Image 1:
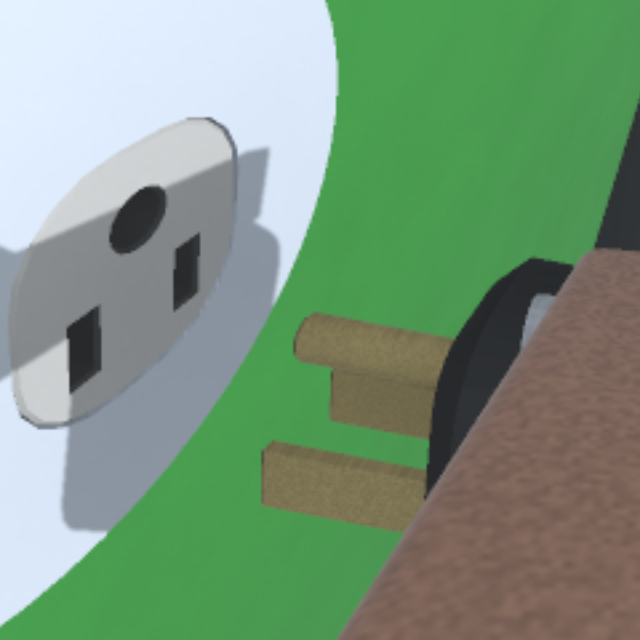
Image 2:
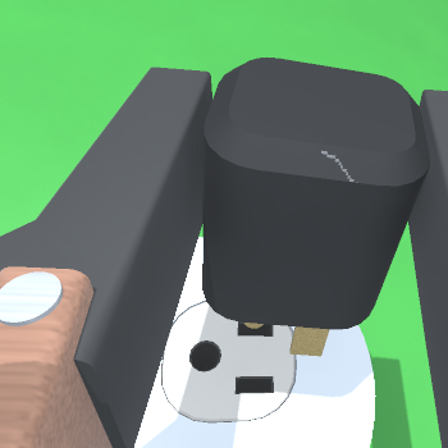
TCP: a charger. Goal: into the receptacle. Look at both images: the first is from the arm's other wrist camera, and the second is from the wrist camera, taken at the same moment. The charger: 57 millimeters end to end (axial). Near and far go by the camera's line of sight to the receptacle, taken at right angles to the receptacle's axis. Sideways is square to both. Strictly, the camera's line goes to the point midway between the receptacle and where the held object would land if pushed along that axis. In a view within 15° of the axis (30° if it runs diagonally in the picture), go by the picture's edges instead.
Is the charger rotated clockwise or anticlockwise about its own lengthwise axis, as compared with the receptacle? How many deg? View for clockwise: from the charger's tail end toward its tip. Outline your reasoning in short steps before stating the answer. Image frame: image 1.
Across its tip, its midline runs from [299, 454] to [304, 315]
Matched to the receptacle, that would run from [304, 446] to [298, 321]
So it's rolled about 8° clockwise
Answer: Clockwise, 8 degrees
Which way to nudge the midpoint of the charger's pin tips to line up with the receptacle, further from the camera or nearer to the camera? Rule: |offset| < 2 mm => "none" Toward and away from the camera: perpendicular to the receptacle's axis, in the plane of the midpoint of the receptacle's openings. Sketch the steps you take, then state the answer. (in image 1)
Image 1: tip at [301, 386], receptacle at [139, 268]
Image 2: tip at [282, 321], receptacle at [232, 355]
Let g be the gap along the axis, d the offset away from image 1's camera, and s the offset downward in image 1
s ≈ 4.9 mm
In image 1 it looks 18.1 mm out along the axis: 0.86 g + 0.5 d - 0.01 s = 18.1
In image 2 it looks 9.2 mm out along the axis: 0.39 g + 0.8 d - 0.46 s = 9.2
Solving: g = 17.8 mm, d = 5.6 mm
Answer: Nearer
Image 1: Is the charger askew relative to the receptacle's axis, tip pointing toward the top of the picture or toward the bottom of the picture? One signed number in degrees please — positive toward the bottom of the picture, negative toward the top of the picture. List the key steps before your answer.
Tip at [301, 386]
10 mm back along its center line: [400, 405]
If it were straight, that would be at [394, 421]
The difference has a component of 16.9 px toward the top of the picture
At about 11.19 px/mm, that's 16.9 / 11.19 = 1.5 mm
Its tail end leans asin(1.5 / 10) = 9° that way, so its tip points toward the bottom of the picture
Answer: 9
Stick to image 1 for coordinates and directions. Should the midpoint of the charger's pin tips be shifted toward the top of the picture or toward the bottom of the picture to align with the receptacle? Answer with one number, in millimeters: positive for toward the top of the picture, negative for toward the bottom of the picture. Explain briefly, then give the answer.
Tip at [301, 386], receptacle at [139, 268]
Gap along the axis ≈ 17.7 mm
Pushed straight in, it lands at [139, 326]
Its miss has a component of 55.3 px toward the bottom of the picture
Scale that way ≈ 11.38 px/mm
Offset = 55.3 / 11.38 = 4.9 mm
Answer: 4.9
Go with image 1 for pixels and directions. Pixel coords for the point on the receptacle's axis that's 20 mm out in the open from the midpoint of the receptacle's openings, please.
[329, 338]
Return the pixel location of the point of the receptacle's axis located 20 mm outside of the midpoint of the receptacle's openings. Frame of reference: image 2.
[248, 315]
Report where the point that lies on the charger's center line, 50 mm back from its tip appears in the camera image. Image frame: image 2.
[318, 138]
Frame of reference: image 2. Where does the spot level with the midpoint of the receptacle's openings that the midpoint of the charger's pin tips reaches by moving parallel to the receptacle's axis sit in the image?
[265, 355]
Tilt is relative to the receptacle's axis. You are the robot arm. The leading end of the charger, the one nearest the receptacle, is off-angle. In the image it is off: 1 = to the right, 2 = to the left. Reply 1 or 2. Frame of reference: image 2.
1
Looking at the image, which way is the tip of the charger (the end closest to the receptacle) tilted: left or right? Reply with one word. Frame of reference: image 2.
right
